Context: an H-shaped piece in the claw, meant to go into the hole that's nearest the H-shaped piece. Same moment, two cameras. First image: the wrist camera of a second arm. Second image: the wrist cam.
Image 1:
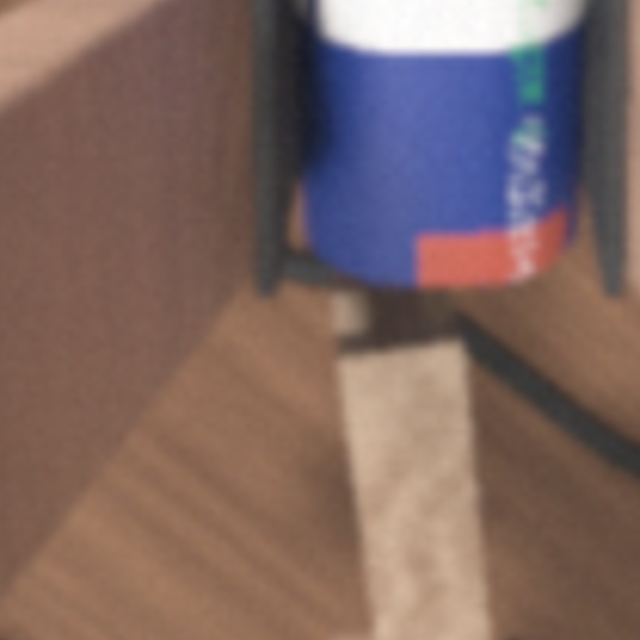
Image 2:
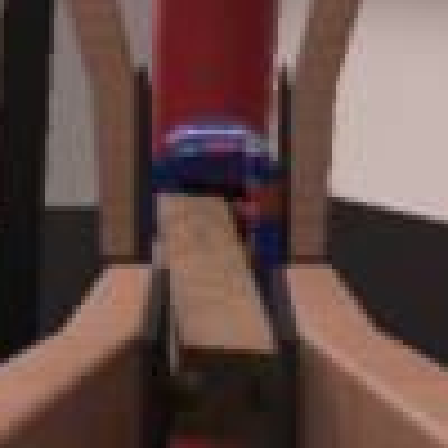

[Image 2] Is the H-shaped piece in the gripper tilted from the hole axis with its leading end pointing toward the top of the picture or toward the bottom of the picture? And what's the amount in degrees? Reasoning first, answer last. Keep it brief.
Leading end at (187, 228)
50 mm back along its center line: (210, 328)
If it were straight, that would be at (178, 304)
The difference has a component of 24.3 px toward the bottom of the picture
At about 8.37 px/mm, that's 24.3 / 8.37 = 2.9 mm
Its tail end leans asin(2.9 / 50) = 3° that way, so its leading end points toward the top of the picture
So: 3° up

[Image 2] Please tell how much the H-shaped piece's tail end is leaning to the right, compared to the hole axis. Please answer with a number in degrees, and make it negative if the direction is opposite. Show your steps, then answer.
Leading end at (187, 228)
50 mm back along its center line: (210, 328)
If it were straight, that would be at (178, 304)
The difference has a component of 32.2 px to the right
At about 8.61 px/mm, that's 32.2 / 8.61 = 3.7 mm
Its tail end leans asin(3.7 / 50) = 4° that way, so its leading end points to the left
So: 4
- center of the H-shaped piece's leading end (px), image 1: (394, 306)
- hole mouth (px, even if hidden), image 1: (439, 199)
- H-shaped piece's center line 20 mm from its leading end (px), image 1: (414, 478)
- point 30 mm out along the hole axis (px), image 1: (439, 483)
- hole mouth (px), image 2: (212, 214)
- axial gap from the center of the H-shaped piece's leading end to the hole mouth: 10.9 mm
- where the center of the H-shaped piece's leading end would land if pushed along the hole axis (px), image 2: (189, 215)
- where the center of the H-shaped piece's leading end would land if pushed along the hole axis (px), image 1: (393, 198)
